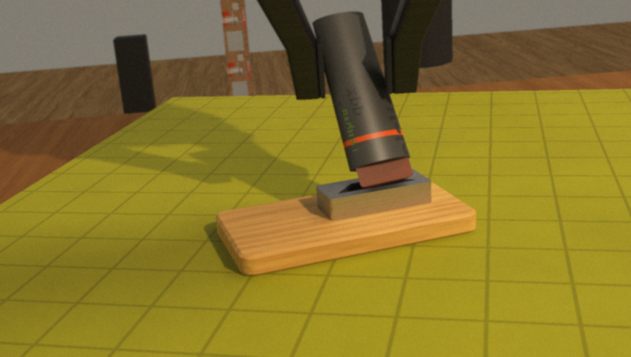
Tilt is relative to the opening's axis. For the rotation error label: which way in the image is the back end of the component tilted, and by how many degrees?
Left, 13°
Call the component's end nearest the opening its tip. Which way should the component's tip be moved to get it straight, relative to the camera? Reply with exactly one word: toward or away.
away
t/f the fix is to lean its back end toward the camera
true
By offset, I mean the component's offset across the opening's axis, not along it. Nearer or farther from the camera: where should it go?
farther
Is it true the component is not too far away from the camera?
Yes
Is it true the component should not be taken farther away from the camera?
No
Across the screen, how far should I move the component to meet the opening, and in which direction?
4.0 mm to the left
